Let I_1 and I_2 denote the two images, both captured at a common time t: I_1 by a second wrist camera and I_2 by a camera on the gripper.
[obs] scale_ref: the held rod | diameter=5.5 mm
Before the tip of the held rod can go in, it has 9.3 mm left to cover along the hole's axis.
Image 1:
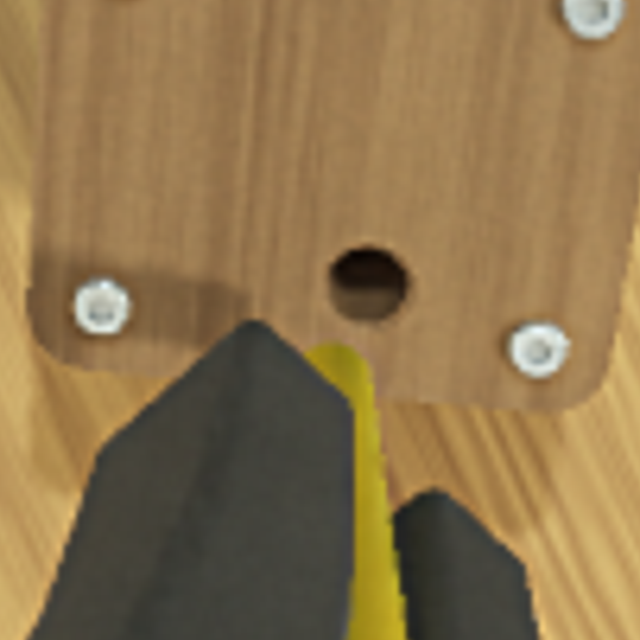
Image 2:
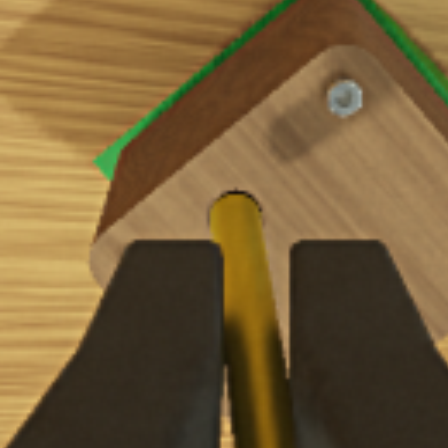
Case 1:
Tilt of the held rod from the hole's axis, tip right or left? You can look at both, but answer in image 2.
left
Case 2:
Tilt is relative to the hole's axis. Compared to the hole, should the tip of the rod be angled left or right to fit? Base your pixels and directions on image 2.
Right.
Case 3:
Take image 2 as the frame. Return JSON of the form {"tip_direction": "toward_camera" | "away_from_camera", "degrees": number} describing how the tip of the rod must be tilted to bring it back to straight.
{"tip_direction": "away_from_camera", "degrees": 7}
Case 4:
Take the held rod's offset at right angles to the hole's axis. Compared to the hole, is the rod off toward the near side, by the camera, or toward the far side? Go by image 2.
Toward the near side, 3.5 mm.
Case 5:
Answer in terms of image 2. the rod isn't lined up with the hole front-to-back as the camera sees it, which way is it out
forward, toward the camera
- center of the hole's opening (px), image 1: (366, 289)
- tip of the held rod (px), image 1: (331, 381)
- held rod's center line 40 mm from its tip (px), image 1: (354, 634)
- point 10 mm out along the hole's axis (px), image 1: (367, 353)
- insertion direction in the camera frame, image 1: [0.02, -0.49, 0.87]
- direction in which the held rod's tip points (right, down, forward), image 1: [-0.01, -0.37, 0.93]
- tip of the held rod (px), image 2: (234, 216)
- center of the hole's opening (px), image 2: (236, 215)
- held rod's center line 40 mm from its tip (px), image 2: (266, 447)
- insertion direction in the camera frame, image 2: [0.03, -0.29, 0.96]
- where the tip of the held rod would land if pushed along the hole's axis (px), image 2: (235, 187)
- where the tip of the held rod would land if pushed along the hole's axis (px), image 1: (331, 320)
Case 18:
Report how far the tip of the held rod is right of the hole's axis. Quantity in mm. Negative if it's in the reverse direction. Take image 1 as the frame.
-2.5
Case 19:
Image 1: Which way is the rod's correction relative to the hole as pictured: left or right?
Right
